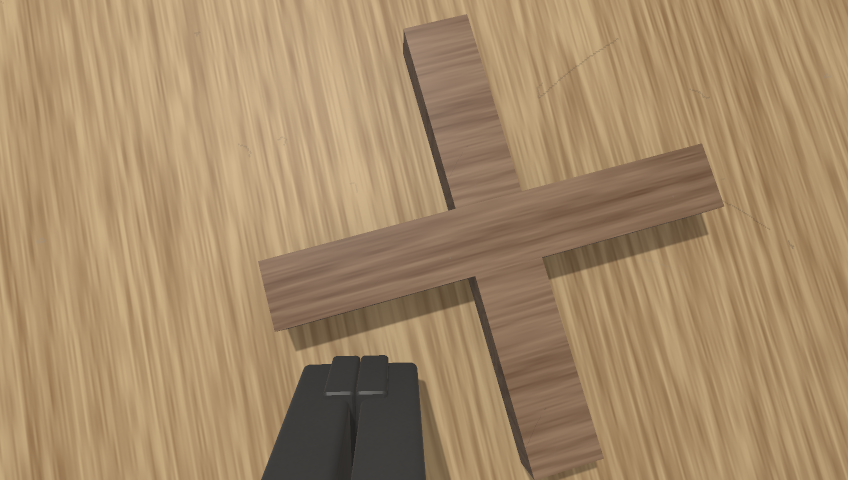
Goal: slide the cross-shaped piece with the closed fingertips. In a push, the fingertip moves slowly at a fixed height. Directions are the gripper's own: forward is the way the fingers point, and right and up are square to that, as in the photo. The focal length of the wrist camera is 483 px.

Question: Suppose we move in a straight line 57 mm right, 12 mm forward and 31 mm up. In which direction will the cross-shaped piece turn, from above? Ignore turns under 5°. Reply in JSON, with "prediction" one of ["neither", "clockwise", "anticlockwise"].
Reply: {"prediction": "anticlockwise"}
